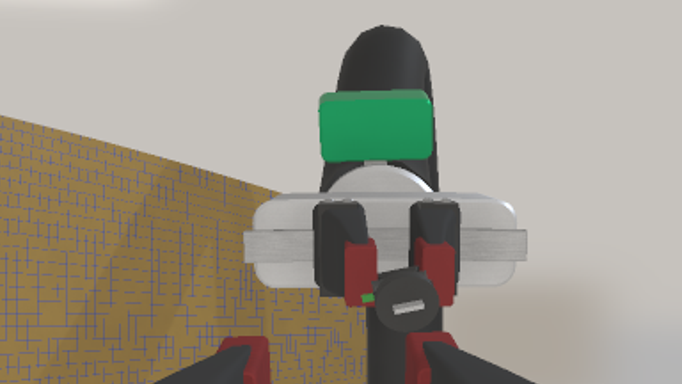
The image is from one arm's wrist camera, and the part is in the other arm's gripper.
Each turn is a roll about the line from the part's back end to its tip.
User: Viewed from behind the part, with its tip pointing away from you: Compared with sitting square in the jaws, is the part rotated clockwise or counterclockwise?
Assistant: Clockwise
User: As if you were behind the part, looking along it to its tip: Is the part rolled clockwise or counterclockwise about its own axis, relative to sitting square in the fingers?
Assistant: Clockwise
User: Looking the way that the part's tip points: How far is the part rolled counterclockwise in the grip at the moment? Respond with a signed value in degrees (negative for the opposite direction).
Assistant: -11
